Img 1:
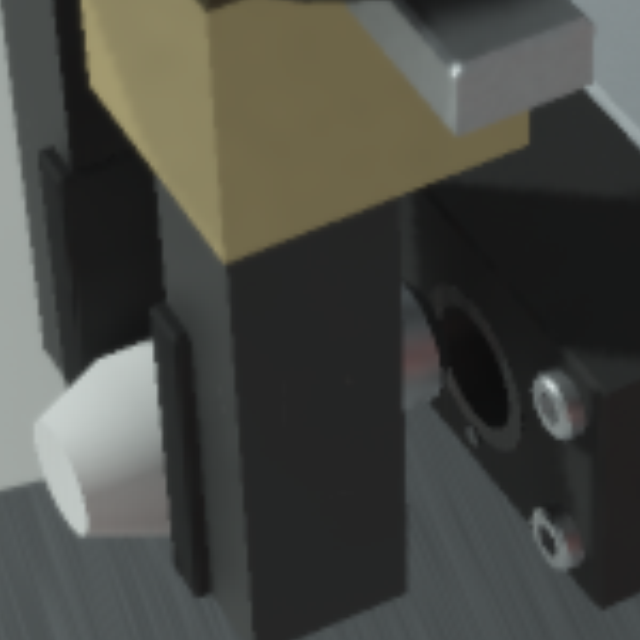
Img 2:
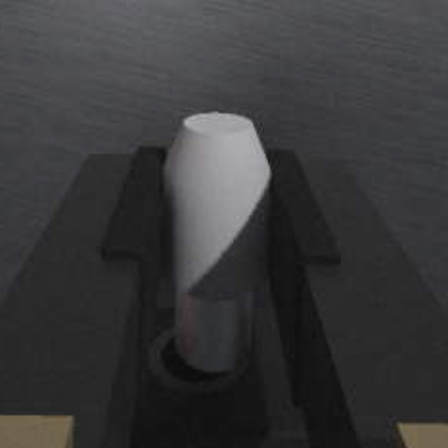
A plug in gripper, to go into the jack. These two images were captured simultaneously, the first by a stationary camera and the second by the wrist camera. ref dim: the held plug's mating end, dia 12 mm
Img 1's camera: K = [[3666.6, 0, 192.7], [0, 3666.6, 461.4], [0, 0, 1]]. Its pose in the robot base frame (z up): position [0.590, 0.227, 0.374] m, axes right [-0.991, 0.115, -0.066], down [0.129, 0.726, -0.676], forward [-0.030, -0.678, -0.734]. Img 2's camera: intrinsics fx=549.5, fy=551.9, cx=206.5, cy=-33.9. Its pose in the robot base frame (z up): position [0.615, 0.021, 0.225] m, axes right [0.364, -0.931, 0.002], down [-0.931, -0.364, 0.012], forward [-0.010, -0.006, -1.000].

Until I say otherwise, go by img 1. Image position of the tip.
(426, 329)
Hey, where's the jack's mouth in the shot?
(474, 367)
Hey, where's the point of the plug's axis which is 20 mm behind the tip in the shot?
(228, 409)
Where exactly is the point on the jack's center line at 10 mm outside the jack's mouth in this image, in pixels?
(378, 409)
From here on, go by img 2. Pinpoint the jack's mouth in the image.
(197, 354)
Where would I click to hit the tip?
(212, 353)
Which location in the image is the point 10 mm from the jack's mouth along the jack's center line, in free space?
(197, 294)
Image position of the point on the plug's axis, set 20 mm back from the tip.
(215, 227)
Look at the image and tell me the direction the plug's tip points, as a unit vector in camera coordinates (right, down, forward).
[-0.02, 1.00, 0.02]
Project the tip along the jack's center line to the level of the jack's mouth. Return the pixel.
(212, 376)
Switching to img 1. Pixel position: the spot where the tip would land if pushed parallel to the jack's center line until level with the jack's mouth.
(460, 314)
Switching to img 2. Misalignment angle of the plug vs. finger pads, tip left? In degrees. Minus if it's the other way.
0
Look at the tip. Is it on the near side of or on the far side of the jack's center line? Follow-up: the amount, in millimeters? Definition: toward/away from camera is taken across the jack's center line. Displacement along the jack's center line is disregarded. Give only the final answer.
5 mm to the near side
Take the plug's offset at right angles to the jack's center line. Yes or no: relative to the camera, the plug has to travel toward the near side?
No
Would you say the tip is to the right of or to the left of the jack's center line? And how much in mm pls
2 mm right
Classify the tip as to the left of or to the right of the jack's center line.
Right
